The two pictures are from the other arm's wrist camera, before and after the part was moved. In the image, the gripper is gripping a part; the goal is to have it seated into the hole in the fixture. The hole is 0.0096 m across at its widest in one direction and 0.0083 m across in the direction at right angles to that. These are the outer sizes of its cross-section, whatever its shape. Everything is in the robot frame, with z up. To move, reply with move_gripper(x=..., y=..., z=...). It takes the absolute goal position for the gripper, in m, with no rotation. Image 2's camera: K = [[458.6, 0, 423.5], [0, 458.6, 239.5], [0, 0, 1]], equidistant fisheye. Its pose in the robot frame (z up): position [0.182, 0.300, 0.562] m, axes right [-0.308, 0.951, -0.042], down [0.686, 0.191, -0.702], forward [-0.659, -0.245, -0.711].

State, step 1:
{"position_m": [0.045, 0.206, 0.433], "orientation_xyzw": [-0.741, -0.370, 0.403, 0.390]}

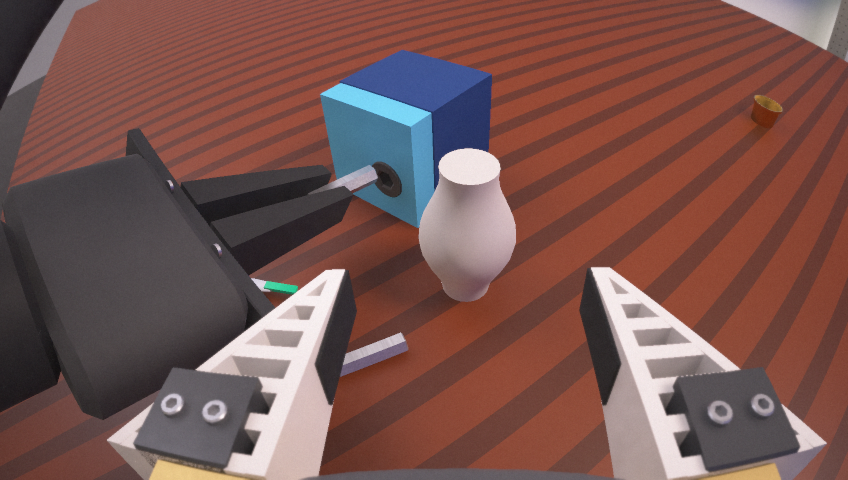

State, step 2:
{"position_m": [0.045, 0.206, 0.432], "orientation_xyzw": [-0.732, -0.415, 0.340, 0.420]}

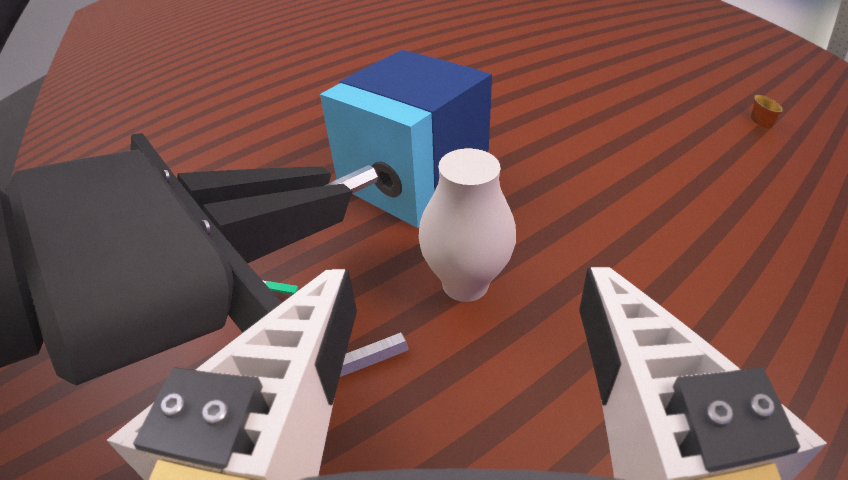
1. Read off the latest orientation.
[-0.732, -0.415, 0.340, 0.420]
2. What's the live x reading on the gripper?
0.045 m
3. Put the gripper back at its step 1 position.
move_gripper(x=0.045, y=0.206, z=0.433)
